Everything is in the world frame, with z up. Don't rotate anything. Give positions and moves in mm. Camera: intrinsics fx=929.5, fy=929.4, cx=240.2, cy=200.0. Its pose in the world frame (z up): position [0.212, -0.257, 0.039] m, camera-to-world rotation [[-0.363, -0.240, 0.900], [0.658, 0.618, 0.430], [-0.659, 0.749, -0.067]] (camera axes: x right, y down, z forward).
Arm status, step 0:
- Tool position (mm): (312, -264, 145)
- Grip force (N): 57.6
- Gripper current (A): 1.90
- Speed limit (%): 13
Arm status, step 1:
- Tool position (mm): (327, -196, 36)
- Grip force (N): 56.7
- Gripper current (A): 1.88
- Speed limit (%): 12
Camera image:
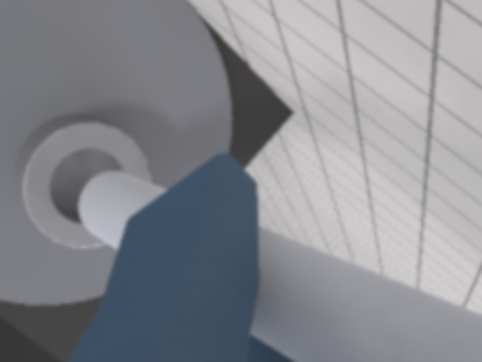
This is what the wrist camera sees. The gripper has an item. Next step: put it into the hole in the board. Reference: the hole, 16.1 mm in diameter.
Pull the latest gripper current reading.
1.88 A
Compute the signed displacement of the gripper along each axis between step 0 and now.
(15, 68, -109)
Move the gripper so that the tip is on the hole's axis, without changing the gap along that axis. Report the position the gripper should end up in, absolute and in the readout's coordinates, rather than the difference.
(327, -197, 37)
